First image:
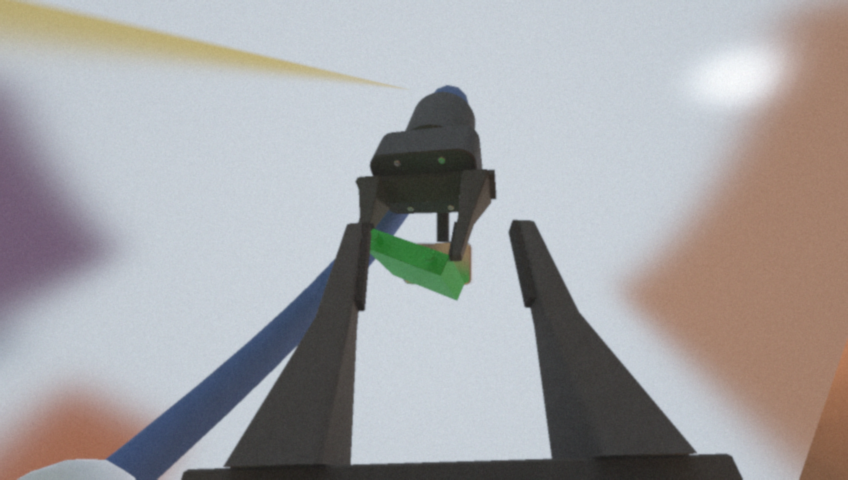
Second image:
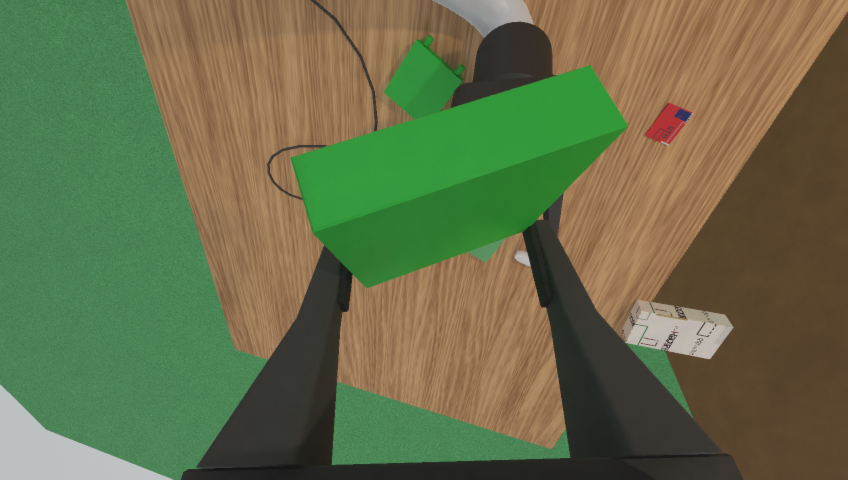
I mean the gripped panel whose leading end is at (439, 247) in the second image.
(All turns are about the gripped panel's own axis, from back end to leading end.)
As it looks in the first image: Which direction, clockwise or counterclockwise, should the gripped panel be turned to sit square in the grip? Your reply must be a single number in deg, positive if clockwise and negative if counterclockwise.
-19.3
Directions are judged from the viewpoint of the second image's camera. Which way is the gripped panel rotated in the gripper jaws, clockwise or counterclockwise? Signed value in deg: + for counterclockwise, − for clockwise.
+19.3
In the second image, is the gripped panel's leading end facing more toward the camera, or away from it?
Away
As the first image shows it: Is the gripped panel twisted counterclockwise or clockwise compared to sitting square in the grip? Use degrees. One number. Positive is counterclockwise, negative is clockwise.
-19.3
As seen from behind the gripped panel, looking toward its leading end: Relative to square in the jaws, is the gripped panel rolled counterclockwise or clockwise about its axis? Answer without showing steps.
Counterclockwise
